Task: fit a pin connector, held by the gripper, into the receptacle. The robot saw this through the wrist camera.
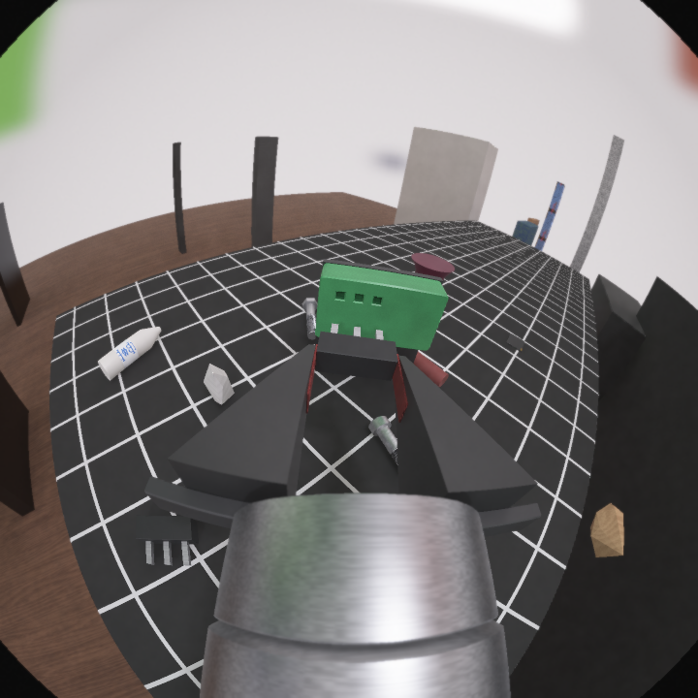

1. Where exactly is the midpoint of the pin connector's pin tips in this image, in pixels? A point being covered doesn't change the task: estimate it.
[356, 329]
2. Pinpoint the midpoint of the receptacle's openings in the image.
[358, 298]
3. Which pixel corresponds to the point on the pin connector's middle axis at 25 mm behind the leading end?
[355, 360]
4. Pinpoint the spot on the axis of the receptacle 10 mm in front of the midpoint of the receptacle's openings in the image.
[359, 306]
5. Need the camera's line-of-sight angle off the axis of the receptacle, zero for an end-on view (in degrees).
29 degrees
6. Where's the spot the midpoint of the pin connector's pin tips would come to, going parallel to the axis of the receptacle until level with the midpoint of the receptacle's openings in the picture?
[356, 298]
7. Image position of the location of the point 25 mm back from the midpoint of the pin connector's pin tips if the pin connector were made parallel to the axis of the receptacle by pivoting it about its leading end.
[356, 360]
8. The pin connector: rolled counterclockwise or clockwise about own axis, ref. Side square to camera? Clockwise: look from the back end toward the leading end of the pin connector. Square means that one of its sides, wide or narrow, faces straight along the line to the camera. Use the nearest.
clockwise
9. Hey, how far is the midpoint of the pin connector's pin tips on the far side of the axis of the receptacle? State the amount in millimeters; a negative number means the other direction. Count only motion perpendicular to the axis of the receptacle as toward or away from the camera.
-0.4
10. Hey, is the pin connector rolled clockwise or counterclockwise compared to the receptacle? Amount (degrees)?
0 degrees
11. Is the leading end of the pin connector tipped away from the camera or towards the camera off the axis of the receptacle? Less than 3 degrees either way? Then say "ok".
ok
